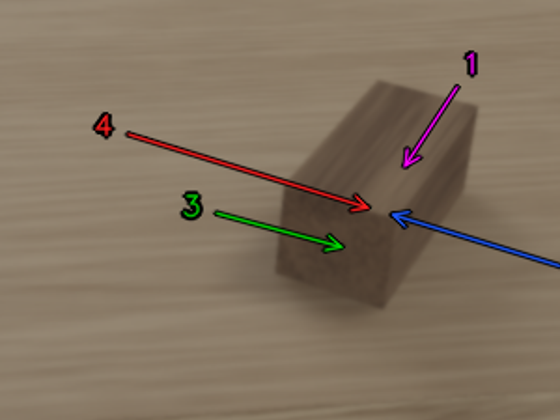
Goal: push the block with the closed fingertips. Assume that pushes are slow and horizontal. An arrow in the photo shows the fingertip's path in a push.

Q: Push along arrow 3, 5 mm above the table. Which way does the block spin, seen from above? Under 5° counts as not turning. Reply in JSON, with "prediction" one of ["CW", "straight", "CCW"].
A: {"prediction": "CCW"}
